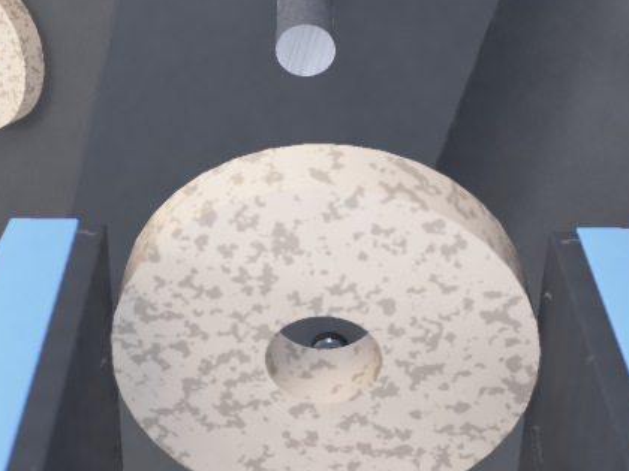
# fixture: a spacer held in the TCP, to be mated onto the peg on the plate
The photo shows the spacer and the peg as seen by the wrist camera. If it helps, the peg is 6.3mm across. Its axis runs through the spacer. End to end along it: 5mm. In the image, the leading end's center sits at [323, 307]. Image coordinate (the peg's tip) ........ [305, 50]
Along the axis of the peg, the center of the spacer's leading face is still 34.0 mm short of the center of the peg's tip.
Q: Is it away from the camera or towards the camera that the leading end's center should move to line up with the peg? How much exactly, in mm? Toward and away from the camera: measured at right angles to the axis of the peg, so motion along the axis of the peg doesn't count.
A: Towards, 2.9 mm
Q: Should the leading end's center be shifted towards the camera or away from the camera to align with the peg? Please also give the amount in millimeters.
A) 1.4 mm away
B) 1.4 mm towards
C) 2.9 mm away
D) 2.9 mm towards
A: D
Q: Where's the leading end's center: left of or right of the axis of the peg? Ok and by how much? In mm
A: Right, 1.3 mm
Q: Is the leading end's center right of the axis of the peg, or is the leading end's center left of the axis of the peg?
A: Right
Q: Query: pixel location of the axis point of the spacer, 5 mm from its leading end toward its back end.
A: [323, 359]
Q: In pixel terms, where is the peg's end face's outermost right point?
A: [335, 50]
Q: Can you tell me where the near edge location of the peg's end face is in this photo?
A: [305, 24]
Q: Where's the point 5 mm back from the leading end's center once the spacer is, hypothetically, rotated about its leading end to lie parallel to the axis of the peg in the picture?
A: [324, 358]
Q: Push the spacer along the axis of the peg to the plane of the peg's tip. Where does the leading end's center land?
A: [317, 73]
